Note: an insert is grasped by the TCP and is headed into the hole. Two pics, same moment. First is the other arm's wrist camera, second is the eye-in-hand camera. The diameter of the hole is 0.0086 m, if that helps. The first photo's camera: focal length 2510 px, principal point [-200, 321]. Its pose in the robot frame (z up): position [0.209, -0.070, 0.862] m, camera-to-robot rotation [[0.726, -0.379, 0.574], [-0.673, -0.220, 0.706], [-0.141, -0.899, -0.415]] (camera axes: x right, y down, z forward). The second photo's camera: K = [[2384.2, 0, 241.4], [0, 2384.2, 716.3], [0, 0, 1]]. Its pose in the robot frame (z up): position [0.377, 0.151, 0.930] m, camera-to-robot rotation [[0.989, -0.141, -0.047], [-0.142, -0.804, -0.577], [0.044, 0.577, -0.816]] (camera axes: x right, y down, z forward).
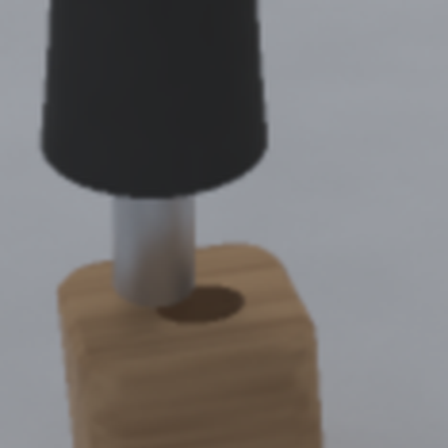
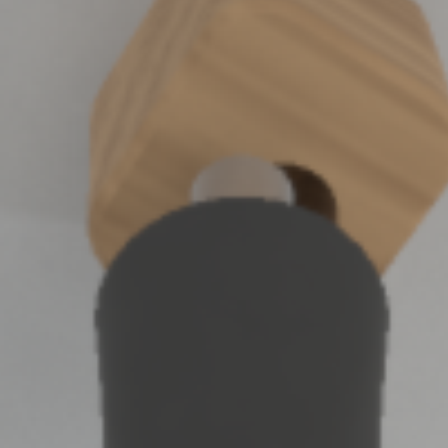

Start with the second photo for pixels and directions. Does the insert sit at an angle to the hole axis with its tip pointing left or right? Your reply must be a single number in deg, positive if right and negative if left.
+4
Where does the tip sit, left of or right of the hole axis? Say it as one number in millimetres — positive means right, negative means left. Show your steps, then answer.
Tip at [241, 198], hole at [282, 216]
Gap along the axis ≈ 2.4 mm
Pushed straight in, it lands at [240, 185]
Its miss has a component of 38.0 px left
Scale that way ≈ 13.03 px/mm
Offset = 38.0 / 13.03 = 2.9 mm
=> -2.9
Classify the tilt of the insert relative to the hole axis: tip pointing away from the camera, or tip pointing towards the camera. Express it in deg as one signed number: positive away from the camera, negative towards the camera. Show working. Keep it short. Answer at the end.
Tip at [241, 198]
20 mm back along its center line: [241, 356]
If it were straight, that would be at [254, 314]
The difference has a component of 41.7 px away from the camera
At about 13.11 px/mm, that's 41.7 / 13.11 = 3.2 mm
Its rear end leans asin(3.2 / 20) = 9° that way, so its tip points towards the camera
=> -9
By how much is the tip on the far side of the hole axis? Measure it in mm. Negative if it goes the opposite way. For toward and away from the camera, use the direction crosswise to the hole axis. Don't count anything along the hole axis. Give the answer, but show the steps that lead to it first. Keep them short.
The second photo: tip at [241, 198], hole at [282, 216]
The first photo: tip at [154, 285], hole at [199, 304]
Let g be the gap along the axis, d the offset away from the second photo's camera, and s the offset to the right in the second photo
s ≈ -2.9 mm
In the second photo it looks -1.8 mm out along the axis: 0.4 g + 0.92 d + 0.02 s = -1.8
In the first photo it looks 2.1 mm out along the axis: 0.9 g - 0.29 d + 0.32 s = 2.1
Solving: g = 2.4 mm, d = -2.9 mm
=> -2.9
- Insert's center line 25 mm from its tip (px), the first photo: [153, 55]
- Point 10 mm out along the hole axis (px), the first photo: [191, 208]
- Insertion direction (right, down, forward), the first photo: [0.14, 0.90, 0.41]
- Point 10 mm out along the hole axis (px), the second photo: [290, 271]
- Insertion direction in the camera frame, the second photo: [-0.04, -0.58, 0.82]
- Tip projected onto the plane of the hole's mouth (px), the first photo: [156, 308]
